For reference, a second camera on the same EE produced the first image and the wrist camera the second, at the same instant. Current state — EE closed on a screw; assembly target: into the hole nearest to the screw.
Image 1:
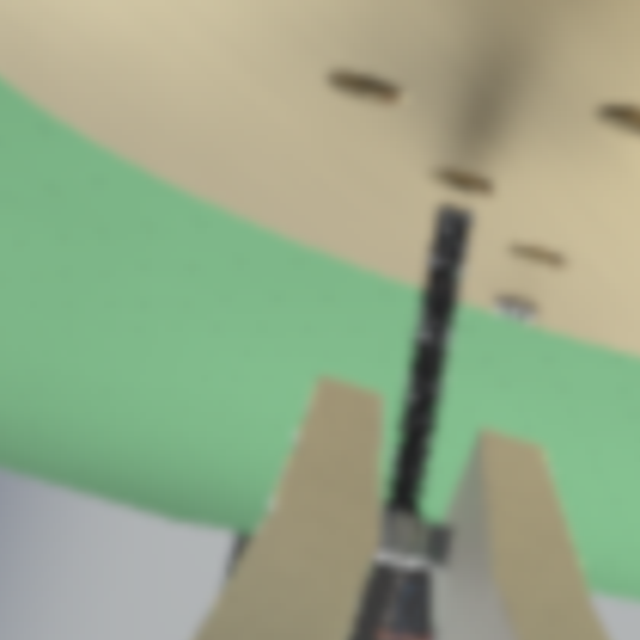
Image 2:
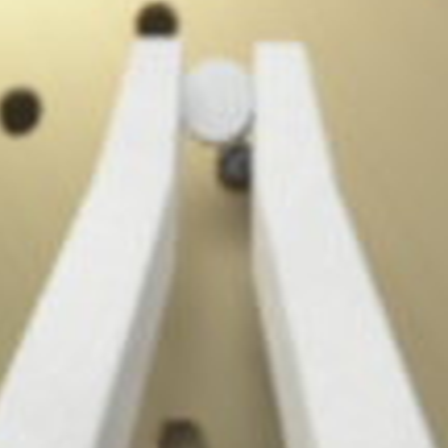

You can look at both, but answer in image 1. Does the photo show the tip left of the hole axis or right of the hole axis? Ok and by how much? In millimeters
0.0 mm

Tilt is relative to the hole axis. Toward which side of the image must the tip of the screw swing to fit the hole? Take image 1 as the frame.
Right

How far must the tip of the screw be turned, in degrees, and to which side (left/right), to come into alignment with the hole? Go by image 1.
4 degrees, right
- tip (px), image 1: (456, 209)
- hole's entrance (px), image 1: (463, 181)
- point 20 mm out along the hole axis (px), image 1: (390, 467)
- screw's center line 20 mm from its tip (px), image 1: (403, 502)
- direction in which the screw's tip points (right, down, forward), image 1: [0.18, -0.94, 0.28]
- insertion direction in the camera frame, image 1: [0.25, -0.92, 0.29]
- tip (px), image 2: (237, 162)
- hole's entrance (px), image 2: (238, 167)
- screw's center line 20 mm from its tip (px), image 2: (220, 110)
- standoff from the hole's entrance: 2.0 mm
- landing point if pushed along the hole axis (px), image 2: (238, 167)
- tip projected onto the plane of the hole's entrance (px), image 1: (463, 181)
